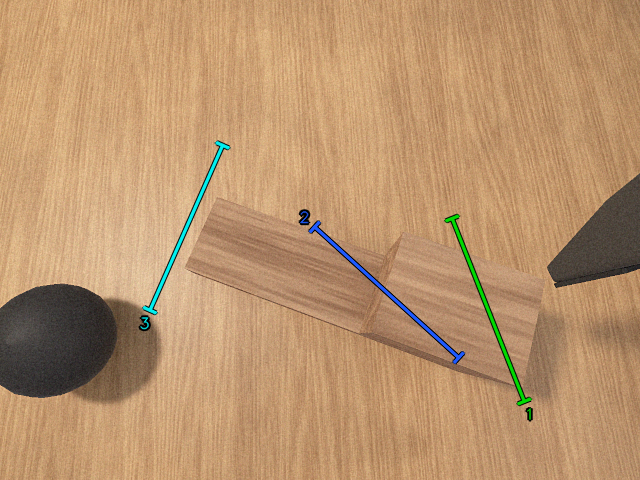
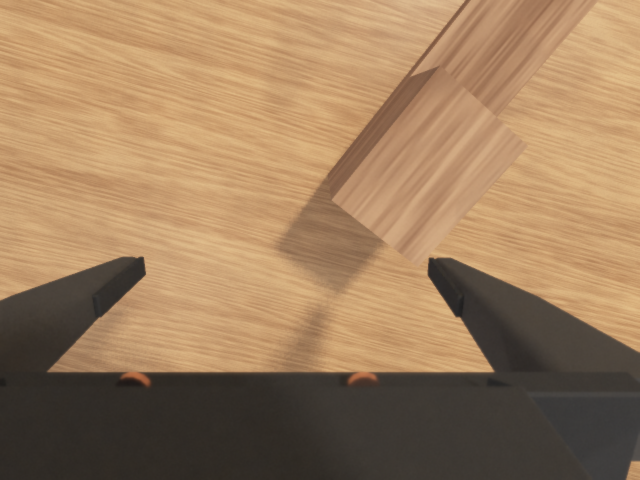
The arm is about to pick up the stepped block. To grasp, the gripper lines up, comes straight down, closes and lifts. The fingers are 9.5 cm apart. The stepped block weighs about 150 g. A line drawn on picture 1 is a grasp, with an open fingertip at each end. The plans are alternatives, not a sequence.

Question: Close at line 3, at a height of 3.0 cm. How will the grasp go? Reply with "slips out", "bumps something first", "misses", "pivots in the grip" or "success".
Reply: misses

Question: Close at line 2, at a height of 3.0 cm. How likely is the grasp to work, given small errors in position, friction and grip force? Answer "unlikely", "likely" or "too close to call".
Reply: unlikely
